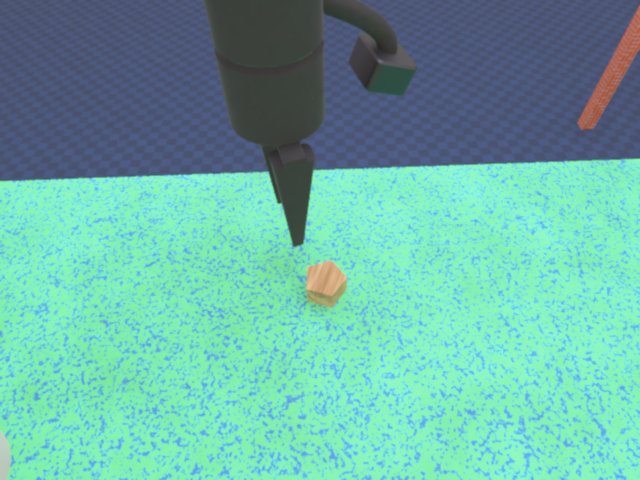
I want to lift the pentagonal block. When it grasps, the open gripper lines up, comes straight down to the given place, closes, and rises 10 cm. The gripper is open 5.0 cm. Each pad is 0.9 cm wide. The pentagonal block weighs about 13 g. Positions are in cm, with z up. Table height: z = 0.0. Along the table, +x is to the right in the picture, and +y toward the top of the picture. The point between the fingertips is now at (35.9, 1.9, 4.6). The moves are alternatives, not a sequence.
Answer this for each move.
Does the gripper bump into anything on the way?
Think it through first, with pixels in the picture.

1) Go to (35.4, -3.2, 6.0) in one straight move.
Path of the gripper's tip: (289, 222) to (280, 259)
Height above the table: 4.6 cm to 6.0 cm
Nothing is in the way.
Answer: No.

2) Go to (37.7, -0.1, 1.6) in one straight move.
Path of the gripper's tip: (289, 222) to (309, 259)
Height above the table: 4.6 cm to 1.6 cm
After 3.2 cm, a finger hits the pentagonal block at (309, 274).
Answer: Yes.

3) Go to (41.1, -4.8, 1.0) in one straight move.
Path of the gripper's tip: (289, 222) to (346, 305)
Height above the table: 4.6 cm to 1.0 cm
After 7.1 cm, a finger hits the pentagonal block at (320, 263).
Answer: Yes.

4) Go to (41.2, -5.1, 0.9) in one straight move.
Path of the gripper's tip: (289, 222) to (348, 308)
Height above the table: 4.6 cm to 0.9 cm
After 7.2 cm, a finger hits the pentagonal block at (320, 263).
Answer: Yes.
